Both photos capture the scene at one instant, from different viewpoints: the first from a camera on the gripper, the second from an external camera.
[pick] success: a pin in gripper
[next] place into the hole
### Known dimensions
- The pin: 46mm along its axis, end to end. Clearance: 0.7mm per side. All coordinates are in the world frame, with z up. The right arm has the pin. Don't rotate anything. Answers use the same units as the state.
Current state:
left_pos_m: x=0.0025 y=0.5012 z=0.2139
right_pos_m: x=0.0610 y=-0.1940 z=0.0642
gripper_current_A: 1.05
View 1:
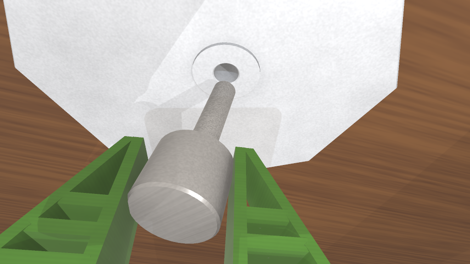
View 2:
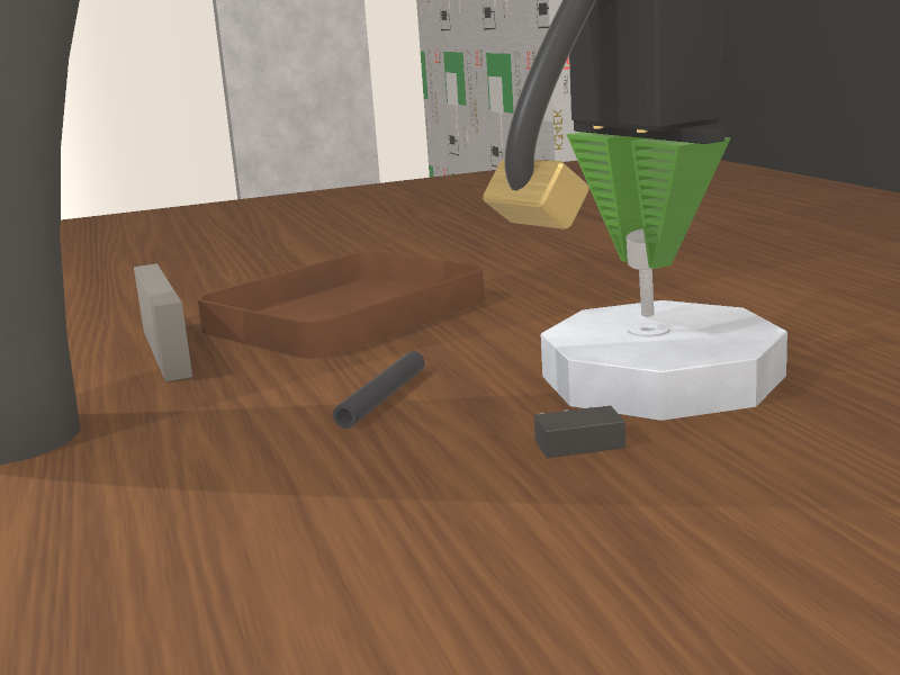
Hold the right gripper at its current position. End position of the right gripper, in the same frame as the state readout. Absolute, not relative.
x=0.0610 y=-0.1940 z=0.0642
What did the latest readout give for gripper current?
1.05 A
